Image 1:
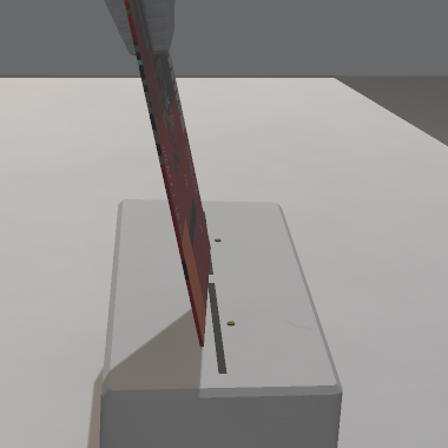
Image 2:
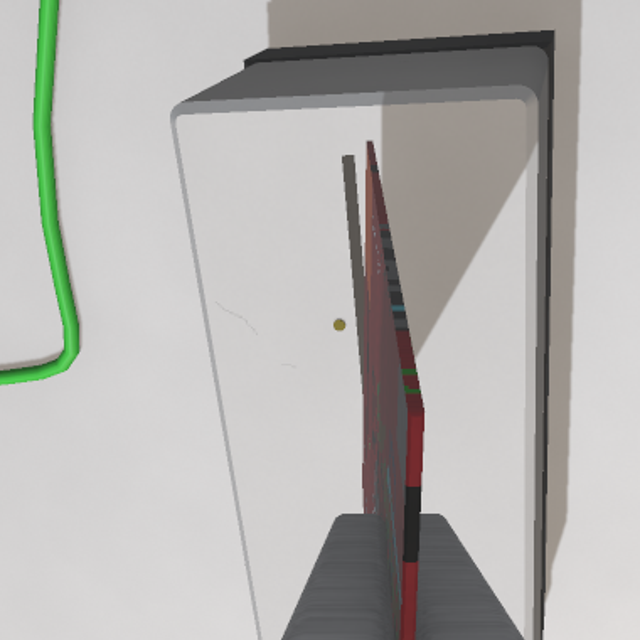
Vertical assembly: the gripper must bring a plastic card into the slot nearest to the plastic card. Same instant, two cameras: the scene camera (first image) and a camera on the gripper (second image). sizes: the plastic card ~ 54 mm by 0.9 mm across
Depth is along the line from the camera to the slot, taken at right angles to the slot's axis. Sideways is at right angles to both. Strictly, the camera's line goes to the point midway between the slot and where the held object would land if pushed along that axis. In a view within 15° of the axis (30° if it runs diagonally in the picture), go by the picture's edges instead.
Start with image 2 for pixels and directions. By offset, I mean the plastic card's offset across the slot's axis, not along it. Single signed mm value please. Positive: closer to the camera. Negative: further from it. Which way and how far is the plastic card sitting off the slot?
6

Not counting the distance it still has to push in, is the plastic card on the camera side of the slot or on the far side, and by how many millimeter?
On the camera side, 6 mm.

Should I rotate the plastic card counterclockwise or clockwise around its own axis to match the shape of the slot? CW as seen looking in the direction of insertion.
counterclockwise

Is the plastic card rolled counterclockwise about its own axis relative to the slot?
no

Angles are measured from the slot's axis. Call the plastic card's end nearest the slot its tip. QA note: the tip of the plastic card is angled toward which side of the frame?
Left

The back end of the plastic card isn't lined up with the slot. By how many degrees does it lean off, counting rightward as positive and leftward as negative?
+10°

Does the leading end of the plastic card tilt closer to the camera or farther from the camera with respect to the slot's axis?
farther

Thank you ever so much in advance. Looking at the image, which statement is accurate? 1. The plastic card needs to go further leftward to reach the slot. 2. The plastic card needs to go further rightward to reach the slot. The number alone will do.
1

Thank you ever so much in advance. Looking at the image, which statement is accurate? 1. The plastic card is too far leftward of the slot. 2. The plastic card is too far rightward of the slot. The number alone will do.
2

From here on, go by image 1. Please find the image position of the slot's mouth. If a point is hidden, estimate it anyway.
[216, 324]

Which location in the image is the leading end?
[206, 293]

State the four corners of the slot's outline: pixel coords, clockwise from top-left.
[207, 283], [214, 283], [226, 372], [218, 372]

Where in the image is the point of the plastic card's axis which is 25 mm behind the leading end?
[187, 204]

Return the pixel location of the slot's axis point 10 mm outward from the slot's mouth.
[218, 289]

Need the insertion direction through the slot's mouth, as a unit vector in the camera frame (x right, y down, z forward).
[-0.10, 0.96, 0.25]

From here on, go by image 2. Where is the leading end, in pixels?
[367, 325]

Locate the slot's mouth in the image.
[362, 325]

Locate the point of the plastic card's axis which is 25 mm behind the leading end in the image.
[372, 395]

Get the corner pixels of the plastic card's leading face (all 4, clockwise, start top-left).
[366, 150], [372, 150], [367, 475], [362, 475]

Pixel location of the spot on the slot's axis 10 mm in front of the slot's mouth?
[348, 351]

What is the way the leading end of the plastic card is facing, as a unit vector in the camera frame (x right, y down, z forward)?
[0.00, -0.42, 0.91]

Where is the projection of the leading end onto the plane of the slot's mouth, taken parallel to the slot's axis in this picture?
[381, 298]

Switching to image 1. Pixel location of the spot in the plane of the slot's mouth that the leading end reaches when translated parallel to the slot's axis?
[203, 332]

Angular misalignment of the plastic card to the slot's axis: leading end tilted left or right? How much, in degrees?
13° right

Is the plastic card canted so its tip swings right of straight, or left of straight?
Right
